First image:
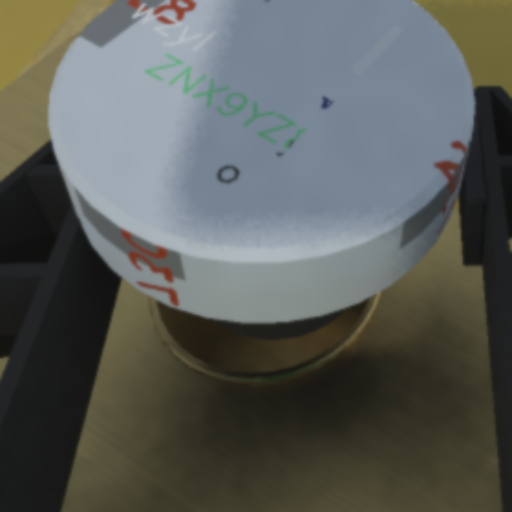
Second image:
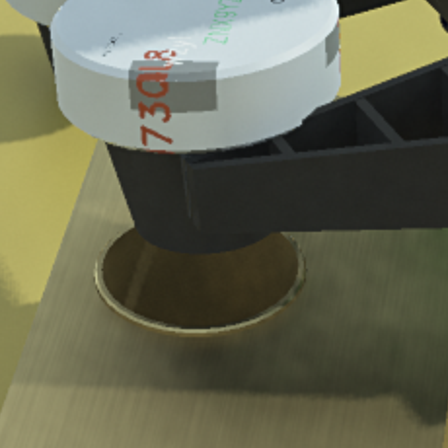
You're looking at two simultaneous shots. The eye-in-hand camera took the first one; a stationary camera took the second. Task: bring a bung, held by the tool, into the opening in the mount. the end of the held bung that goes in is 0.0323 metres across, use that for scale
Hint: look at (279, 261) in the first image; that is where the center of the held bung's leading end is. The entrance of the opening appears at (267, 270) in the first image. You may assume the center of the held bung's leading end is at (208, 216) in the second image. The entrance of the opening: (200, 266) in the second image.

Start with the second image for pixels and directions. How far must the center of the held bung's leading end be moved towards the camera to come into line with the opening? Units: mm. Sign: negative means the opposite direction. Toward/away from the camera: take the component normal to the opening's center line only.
+3.9

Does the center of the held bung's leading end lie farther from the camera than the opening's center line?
yes

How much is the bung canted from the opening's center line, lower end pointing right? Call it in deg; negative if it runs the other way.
+2

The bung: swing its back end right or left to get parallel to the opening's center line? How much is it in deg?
right, 2°

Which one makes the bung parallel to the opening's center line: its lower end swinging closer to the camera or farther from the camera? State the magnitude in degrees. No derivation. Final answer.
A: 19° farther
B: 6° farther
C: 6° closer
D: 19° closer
B

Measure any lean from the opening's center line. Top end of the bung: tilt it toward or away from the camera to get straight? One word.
toward

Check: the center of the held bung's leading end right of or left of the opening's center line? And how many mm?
right, 1.6 mm

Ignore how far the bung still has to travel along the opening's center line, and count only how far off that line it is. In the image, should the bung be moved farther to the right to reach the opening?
No
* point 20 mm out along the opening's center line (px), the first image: (245, 189)
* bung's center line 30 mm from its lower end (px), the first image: (272, 119)
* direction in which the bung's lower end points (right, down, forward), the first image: [-0.12, 0.65, 0.75]
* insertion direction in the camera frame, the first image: [-0.01, 0.65, 0.76]
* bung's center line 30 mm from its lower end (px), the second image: (196, 50)
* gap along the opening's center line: 7.1 mm
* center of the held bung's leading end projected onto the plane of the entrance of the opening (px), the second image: (209, 252)
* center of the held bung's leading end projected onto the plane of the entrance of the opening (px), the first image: (285, 287)
